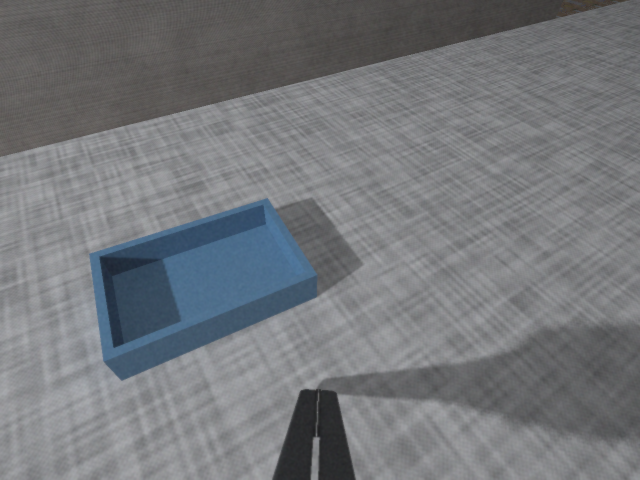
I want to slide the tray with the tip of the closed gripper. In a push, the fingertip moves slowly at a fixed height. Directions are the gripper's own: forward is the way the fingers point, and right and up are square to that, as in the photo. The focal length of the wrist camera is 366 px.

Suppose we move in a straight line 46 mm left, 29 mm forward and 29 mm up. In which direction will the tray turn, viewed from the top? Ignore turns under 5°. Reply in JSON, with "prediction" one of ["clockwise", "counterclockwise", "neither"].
{"prediction": "neither"}

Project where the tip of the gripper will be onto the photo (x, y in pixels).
(224, 300)
